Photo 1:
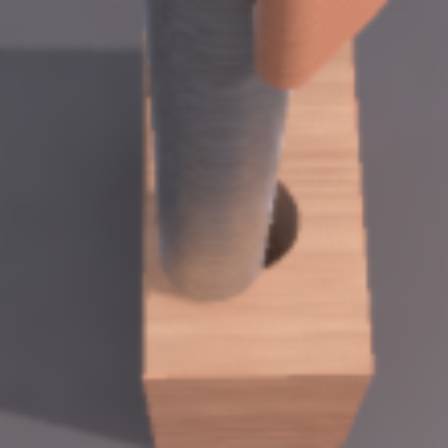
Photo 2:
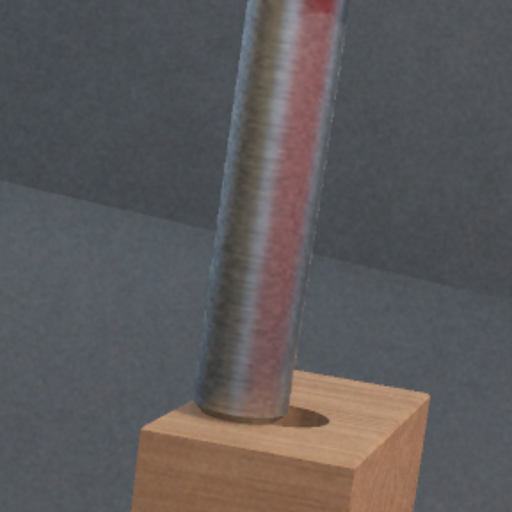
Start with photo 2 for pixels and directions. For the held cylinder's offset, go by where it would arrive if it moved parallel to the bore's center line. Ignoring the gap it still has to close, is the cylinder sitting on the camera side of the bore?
Yes
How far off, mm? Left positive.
7 mm
